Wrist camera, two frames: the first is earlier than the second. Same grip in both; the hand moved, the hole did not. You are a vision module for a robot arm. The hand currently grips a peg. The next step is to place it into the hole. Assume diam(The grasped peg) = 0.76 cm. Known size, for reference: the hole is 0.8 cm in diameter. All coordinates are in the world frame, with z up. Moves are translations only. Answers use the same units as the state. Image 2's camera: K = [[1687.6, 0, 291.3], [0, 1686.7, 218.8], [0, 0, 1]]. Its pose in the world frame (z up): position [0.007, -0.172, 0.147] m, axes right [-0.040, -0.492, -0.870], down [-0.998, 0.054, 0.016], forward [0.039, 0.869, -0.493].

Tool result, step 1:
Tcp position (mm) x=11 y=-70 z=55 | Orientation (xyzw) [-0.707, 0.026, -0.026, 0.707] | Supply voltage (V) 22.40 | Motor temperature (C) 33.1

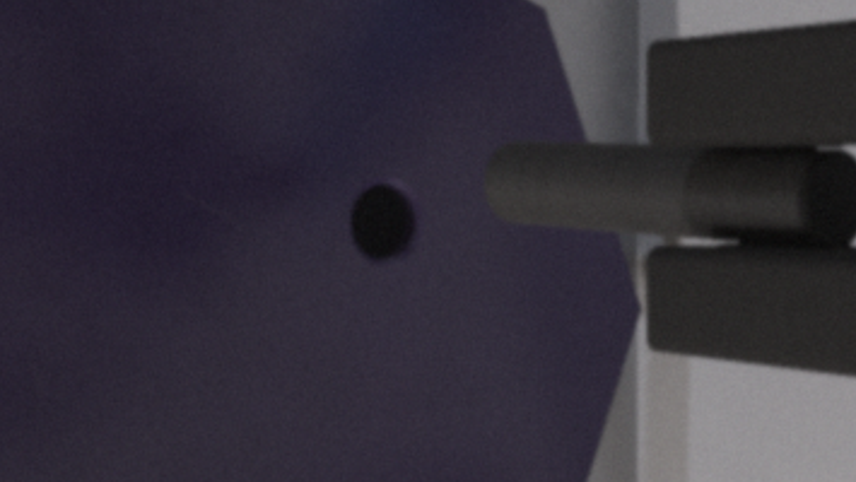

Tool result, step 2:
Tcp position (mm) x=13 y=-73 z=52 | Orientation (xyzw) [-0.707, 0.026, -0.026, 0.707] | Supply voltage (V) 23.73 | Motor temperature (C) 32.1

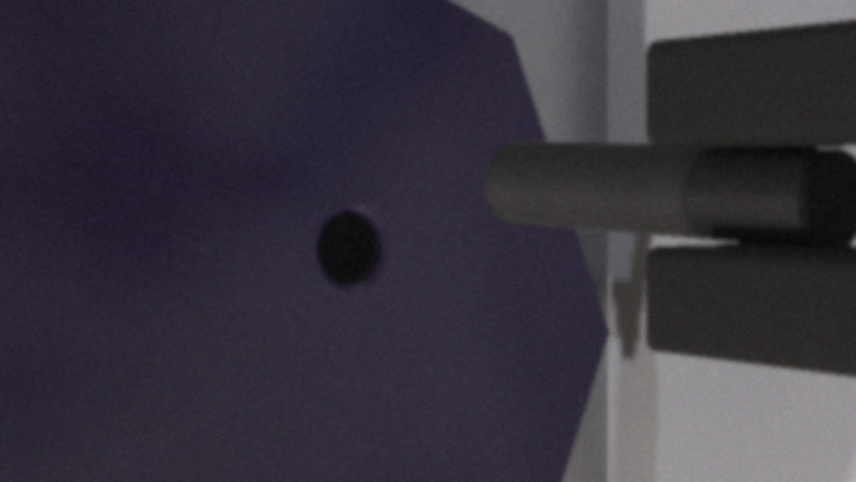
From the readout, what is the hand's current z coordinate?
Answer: 52 mm
